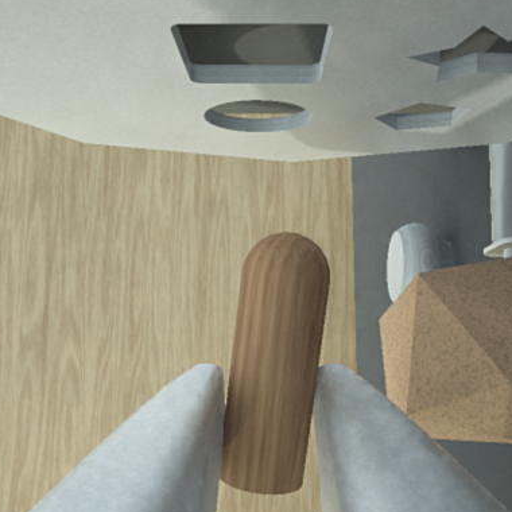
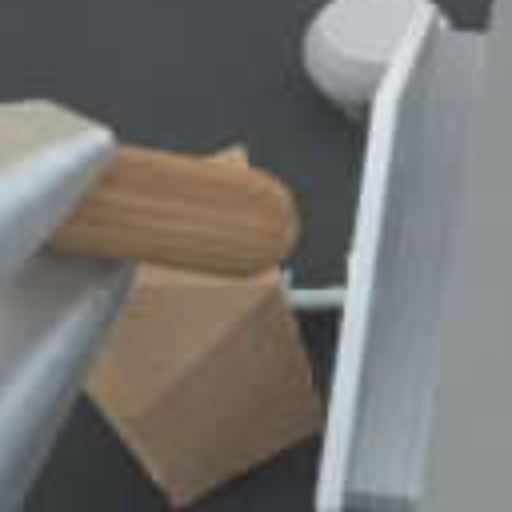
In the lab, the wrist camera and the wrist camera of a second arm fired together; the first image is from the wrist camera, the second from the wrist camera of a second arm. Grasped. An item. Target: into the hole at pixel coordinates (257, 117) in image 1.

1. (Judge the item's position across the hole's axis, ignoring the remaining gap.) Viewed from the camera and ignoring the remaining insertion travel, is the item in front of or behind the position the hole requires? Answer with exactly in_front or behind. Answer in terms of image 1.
behind
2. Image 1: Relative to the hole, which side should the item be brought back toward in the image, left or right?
Left
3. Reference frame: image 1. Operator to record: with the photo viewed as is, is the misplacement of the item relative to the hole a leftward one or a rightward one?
Rightward
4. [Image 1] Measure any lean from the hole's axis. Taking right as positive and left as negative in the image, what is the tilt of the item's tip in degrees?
7°
